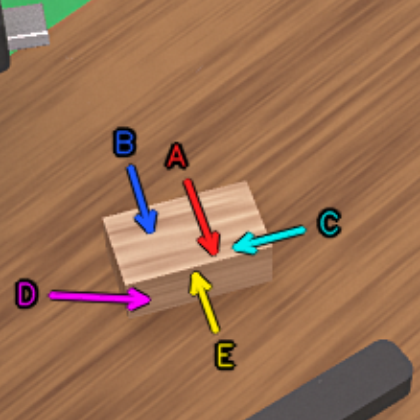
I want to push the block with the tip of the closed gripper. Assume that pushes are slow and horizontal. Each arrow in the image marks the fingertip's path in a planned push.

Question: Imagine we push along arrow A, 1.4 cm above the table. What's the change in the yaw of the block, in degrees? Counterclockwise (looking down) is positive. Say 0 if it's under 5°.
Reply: -26
